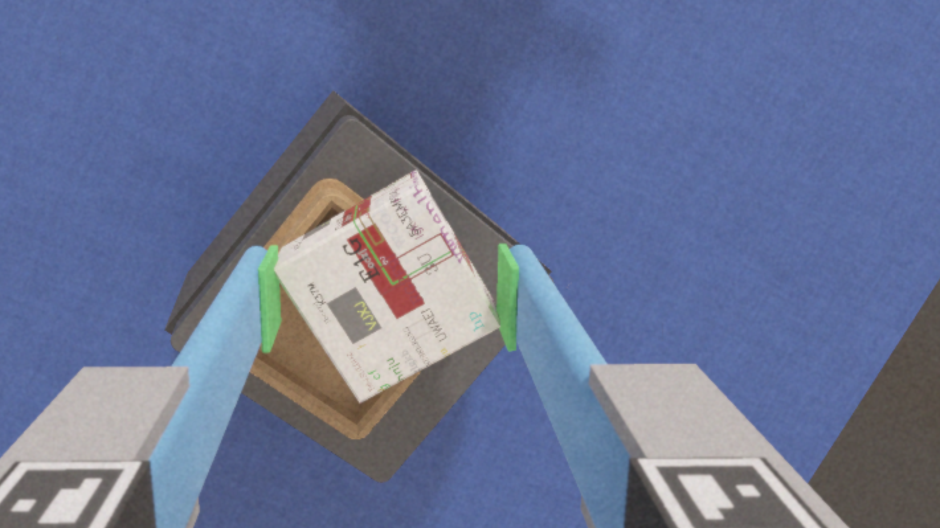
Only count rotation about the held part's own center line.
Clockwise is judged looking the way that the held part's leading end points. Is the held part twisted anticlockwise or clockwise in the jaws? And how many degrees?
30° anticlockwise

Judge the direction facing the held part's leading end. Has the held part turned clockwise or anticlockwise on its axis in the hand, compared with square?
clockwise
